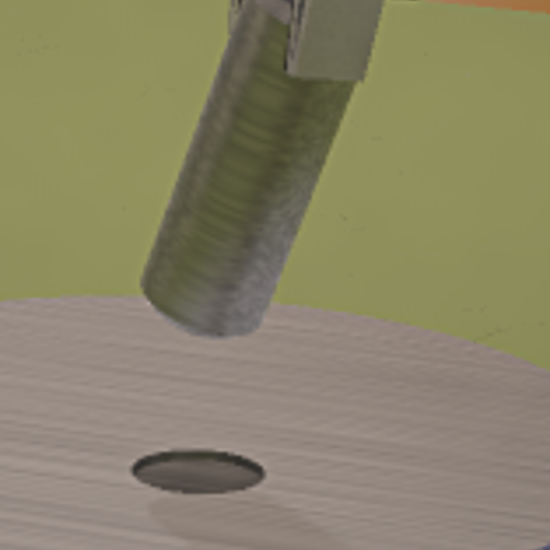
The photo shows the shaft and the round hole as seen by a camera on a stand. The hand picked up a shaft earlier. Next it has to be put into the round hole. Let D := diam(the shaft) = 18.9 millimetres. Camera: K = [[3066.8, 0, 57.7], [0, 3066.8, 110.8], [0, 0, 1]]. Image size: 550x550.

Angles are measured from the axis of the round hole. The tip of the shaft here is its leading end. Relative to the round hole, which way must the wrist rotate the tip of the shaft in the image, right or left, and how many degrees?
Right, 17 degrees

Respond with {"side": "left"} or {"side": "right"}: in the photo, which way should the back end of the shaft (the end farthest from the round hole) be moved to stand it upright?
{"side": "left"}

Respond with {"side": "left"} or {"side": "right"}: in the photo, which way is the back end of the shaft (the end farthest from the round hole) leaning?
{"side": "right"}

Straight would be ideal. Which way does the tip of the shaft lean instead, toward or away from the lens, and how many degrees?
Away from the lens, 14°
